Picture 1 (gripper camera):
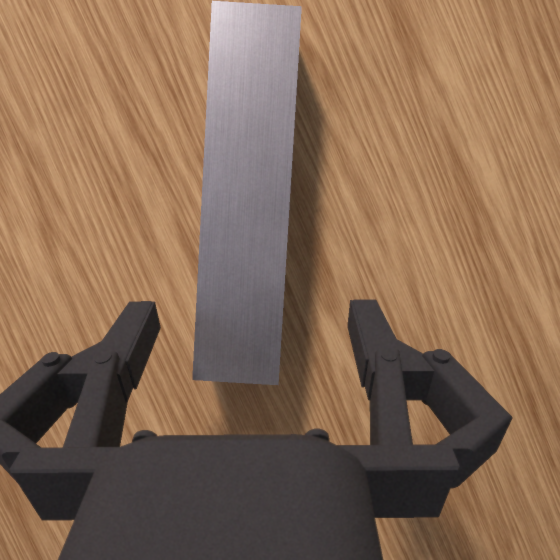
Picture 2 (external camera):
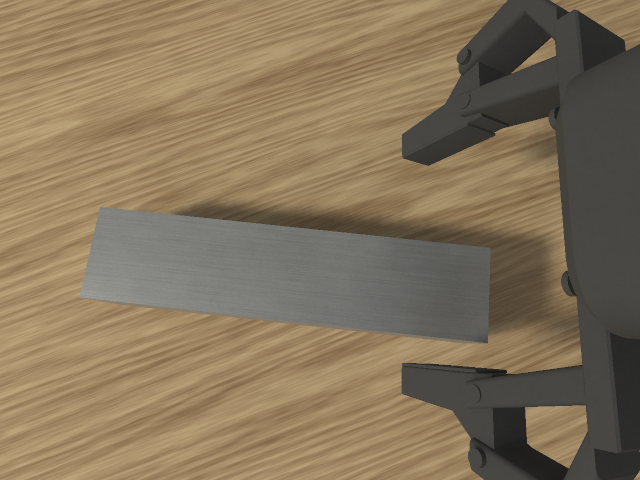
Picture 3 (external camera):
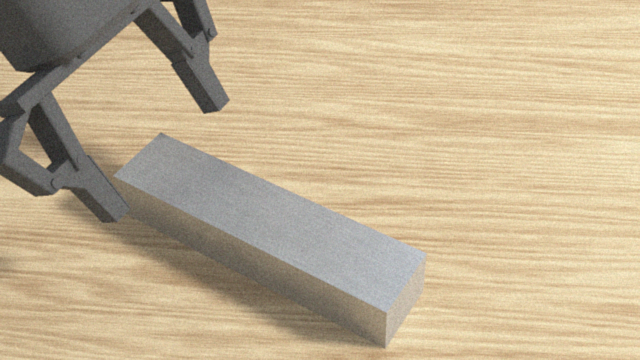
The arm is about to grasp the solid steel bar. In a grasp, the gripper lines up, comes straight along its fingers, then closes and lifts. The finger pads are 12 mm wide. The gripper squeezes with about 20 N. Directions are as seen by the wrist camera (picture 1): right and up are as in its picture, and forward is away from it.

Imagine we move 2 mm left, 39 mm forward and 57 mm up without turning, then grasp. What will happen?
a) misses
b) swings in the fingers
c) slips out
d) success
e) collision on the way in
d

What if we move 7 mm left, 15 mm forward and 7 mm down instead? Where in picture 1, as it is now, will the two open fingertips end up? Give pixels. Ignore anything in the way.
(152, 329) and (324, 327)

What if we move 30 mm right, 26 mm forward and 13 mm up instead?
(244, 279) and (406, 278)

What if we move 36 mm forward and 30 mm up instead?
(182, 242) and (334, 241)

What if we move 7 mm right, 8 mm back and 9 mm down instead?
(171, 341) and (373, 340)

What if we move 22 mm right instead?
(219, 314) and (409, 313)

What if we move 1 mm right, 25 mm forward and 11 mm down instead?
(178, 334) and (341, 333)
